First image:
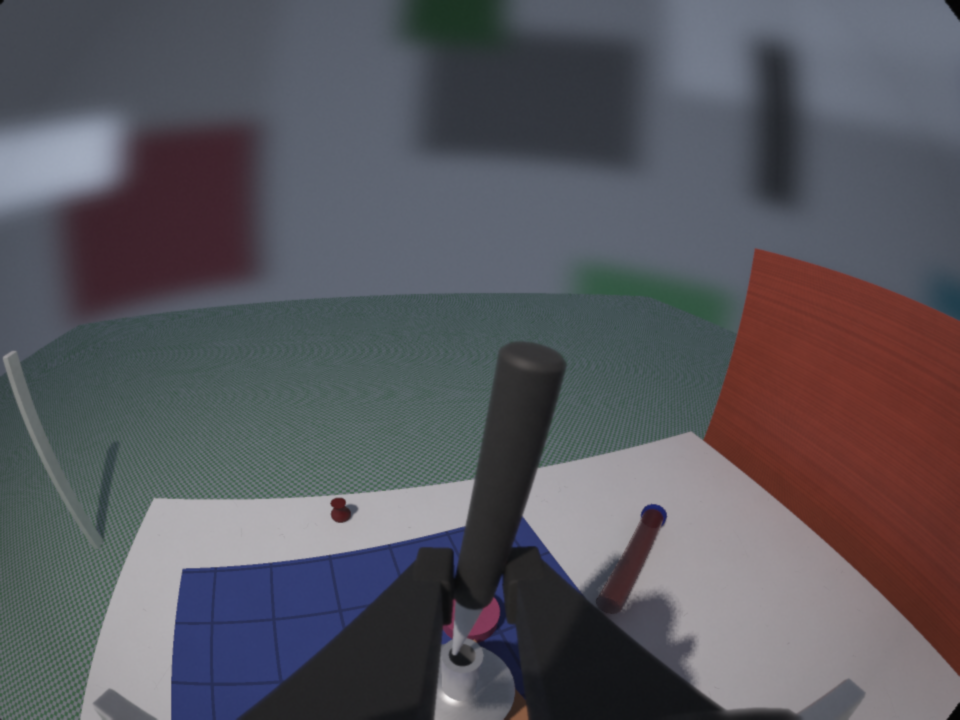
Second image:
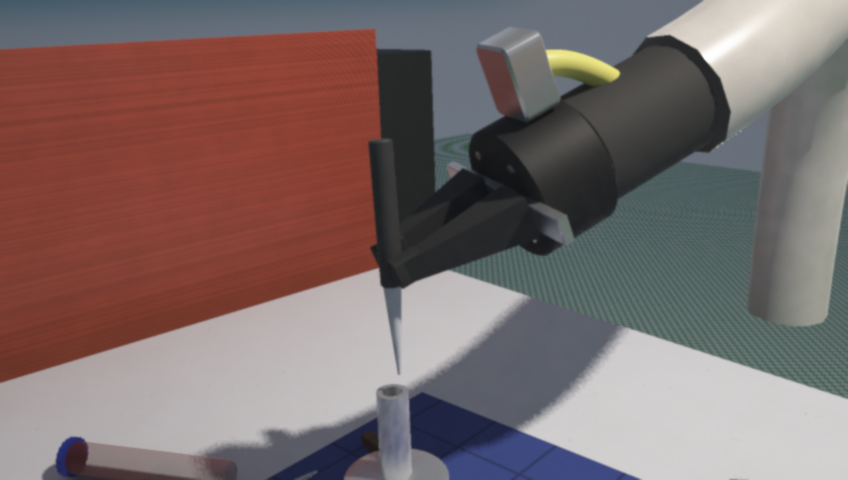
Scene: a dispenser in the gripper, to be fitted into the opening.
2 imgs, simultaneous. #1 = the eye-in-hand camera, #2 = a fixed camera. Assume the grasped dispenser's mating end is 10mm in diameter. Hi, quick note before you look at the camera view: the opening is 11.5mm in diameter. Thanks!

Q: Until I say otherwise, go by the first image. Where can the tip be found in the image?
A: [454, 653]

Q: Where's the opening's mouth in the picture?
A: [462, 655]

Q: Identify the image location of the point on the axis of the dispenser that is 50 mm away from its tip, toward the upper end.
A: [472, 594]

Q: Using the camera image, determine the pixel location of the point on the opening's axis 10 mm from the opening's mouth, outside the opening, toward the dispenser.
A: [463, 646]

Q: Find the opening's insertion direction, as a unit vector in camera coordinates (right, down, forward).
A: [-0.06, 0.92, 0.38]

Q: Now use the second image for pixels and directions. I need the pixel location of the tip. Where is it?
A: [399, 374]

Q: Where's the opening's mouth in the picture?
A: [392, 391]

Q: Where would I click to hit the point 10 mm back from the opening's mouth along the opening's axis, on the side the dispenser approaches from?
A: [391, 375]

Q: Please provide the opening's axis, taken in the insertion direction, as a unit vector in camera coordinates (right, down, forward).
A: [0.03, 0.96, 0.29]

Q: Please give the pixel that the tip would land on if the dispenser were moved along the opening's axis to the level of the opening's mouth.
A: [400, 392]

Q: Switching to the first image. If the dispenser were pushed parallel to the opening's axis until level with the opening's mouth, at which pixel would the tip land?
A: [454, 661]

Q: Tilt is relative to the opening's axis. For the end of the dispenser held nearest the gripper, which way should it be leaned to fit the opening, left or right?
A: left

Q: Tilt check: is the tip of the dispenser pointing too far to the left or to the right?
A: left

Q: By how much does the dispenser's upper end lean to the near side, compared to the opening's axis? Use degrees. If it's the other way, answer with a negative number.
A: -0.3

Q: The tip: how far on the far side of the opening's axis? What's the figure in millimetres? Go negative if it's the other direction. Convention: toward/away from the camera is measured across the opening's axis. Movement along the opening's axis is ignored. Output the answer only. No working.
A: -3.7

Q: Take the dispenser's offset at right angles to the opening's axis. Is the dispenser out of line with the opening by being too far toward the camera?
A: Yes

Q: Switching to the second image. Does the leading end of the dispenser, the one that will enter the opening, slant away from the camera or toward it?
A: toward
